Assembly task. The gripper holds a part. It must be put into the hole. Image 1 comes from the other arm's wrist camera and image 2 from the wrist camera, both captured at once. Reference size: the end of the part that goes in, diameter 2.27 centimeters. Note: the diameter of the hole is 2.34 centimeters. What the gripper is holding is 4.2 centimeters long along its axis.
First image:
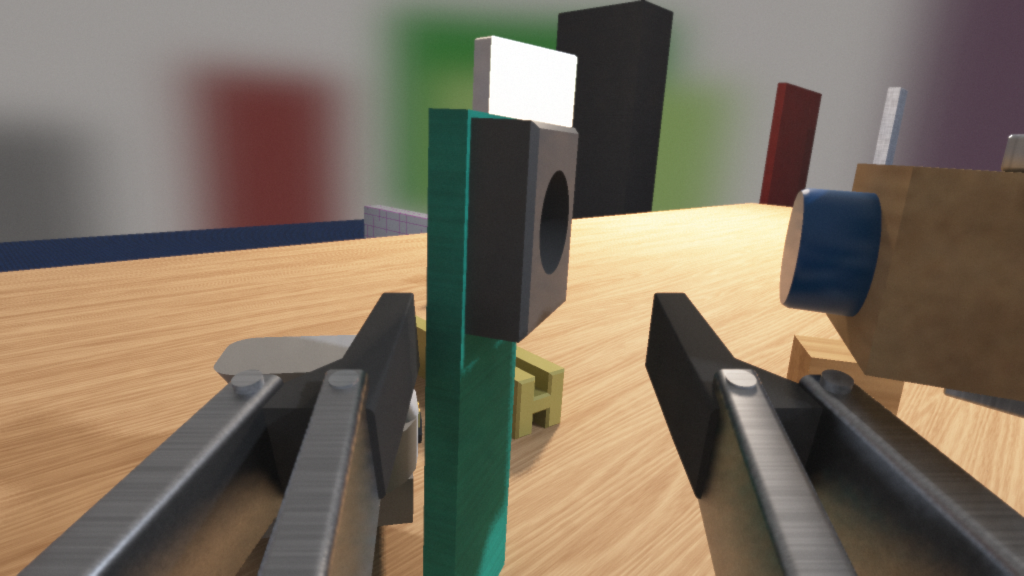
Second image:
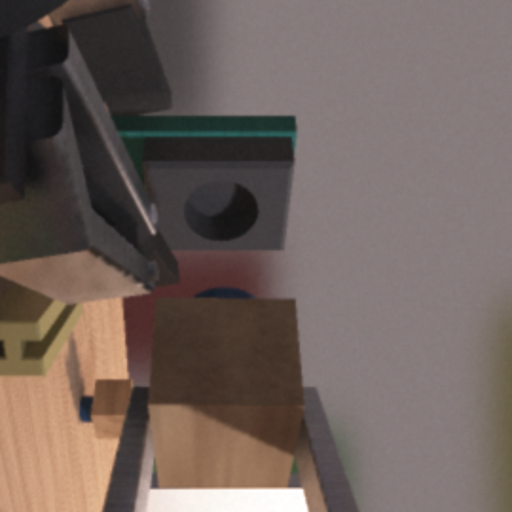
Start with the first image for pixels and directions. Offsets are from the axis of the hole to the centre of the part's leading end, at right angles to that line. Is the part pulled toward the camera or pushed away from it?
pulled
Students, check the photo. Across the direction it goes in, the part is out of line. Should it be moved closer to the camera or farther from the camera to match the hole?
Farther
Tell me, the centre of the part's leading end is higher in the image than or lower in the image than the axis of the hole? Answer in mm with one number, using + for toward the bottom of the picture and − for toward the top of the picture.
0
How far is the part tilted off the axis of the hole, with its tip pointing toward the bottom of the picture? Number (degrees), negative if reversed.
-1
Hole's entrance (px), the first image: (555, 223)
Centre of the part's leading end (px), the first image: (790, 248)
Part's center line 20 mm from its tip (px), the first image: (913, 261)
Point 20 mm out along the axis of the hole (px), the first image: (645, 231)
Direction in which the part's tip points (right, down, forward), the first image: [-0.94, -0.14, 0.32]
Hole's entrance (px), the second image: (221, 212)
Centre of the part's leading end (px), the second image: (224, 315)
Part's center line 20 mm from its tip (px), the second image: (224, 375)
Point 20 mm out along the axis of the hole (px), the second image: (221, 257)
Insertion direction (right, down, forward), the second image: [0.00, -0.83, 0.55]
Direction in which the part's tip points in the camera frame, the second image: [0.01, -0.83, 0.55]
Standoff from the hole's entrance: 48 mm
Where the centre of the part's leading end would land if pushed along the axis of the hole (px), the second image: (222, 199)
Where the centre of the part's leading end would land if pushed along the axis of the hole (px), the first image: (549, 224)
